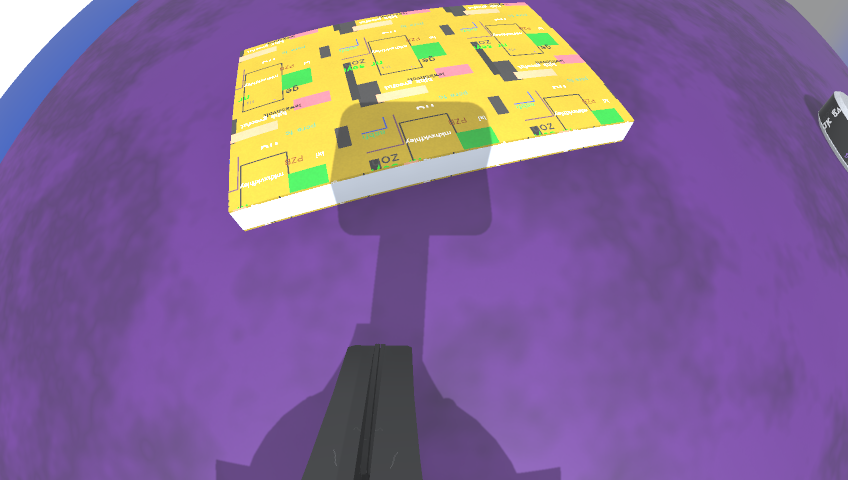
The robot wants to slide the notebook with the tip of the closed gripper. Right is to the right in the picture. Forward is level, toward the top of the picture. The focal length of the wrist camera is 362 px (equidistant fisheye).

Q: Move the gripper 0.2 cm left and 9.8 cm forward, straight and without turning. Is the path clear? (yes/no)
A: no
